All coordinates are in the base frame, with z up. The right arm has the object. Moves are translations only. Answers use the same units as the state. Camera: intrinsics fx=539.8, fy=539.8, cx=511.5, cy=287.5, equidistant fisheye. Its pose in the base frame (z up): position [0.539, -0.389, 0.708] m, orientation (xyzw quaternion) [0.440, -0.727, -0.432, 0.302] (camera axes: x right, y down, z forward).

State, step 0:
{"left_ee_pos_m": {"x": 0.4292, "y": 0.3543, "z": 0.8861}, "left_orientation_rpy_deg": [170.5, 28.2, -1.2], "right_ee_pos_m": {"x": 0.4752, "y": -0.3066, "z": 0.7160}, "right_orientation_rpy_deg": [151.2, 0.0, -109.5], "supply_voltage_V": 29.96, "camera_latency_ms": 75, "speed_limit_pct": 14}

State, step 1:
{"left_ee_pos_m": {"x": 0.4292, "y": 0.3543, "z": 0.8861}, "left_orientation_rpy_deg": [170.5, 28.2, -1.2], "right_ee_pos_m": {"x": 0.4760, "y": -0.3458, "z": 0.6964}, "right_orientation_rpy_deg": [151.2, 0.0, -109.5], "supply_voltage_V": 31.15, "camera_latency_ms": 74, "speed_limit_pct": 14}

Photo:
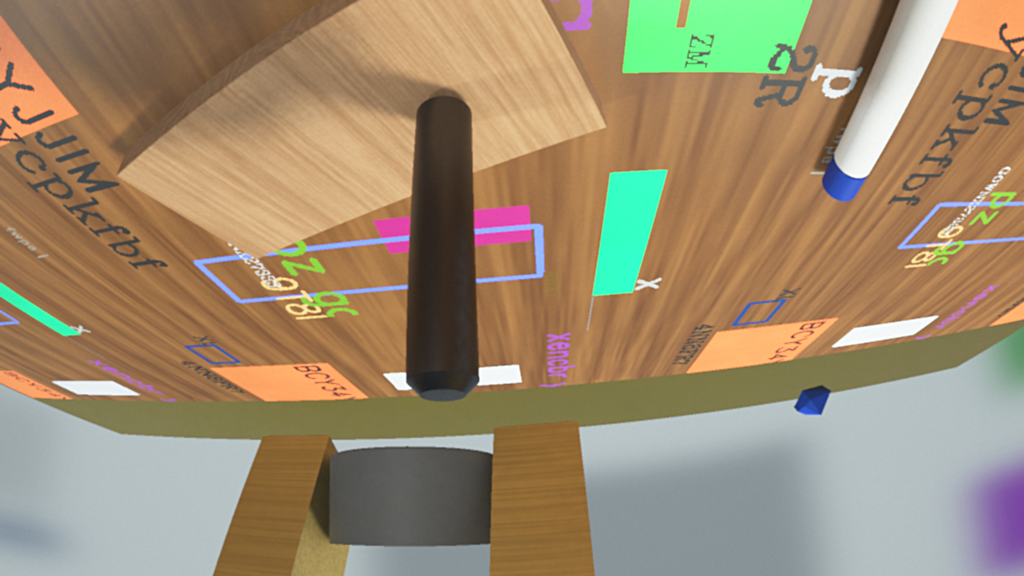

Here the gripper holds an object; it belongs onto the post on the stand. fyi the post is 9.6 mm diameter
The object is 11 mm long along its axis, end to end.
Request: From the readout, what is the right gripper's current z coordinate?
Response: 0.6964

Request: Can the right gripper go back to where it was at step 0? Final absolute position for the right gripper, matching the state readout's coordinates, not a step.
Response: {"x": 0.4752, "y": -0.3066, "z": 0.7160}

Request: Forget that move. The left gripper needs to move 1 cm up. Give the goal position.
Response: {"x": 0.4292, "y": 0.3543, "z": 0.8961}

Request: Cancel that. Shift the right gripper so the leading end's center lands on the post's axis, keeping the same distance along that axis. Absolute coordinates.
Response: {"x": 0.4784, "y": -0.3520, "z": 0.6964}
